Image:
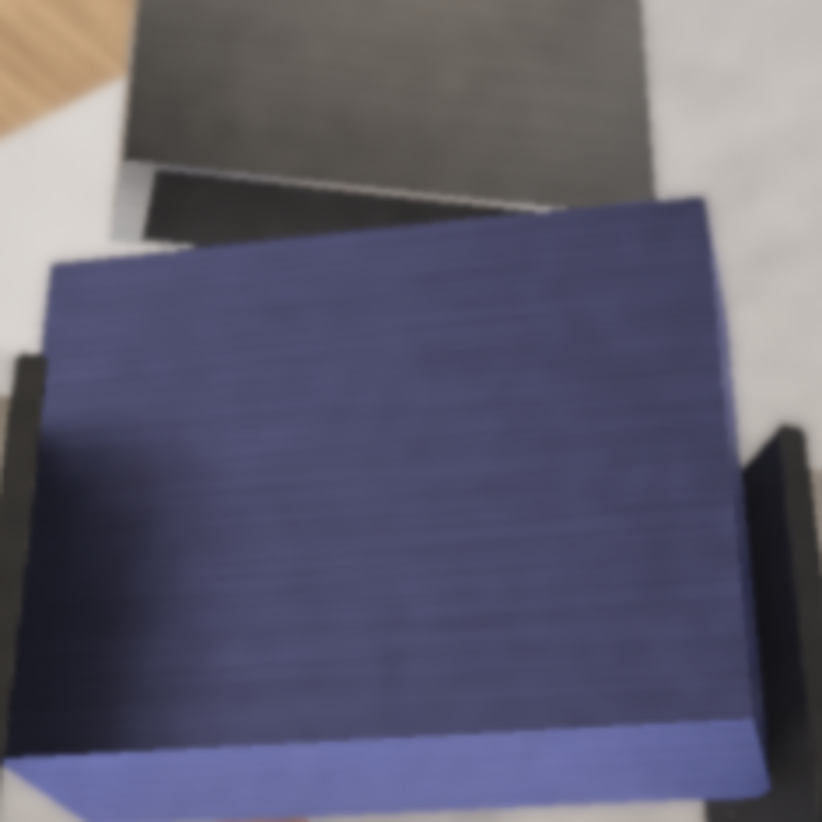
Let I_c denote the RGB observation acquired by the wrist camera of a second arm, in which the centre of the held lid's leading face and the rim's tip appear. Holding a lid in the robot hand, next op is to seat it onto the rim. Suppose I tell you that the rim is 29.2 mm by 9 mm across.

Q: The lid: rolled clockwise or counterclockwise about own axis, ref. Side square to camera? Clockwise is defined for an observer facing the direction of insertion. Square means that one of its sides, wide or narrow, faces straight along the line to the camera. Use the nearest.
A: Counterclockwise
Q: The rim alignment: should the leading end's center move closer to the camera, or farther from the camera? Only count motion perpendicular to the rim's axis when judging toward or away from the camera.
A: Farther
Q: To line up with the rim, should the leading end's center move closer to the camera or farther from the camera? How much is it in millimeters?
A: Farther, 4.8 mm
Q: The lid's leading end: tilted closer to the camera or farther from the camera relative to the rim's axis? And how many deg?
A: 0.0°
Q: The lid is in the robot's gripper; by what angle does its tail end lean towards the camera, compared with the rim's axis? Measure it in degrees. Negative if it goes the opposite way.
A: 0.0
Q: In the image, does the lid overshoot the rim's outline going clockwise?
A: No.
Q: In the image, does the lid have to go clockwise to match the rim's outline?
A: Yes.
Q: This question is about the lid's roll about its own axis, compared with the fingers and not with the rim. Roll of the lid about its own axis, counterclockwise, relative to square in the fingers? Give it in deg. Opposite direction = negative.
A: 24.2
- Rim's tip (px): (380, 230)
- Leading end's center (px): (395, 286)
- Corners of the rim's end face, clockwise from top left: (122, 160), (658, 219), (610, 294), (108, 242)
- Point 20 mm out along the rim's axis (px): (375, 582)
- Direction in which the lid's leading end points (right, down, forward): [0.01, -0.84, 0.55]
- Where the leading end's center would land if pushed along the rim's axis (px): (396, 186)
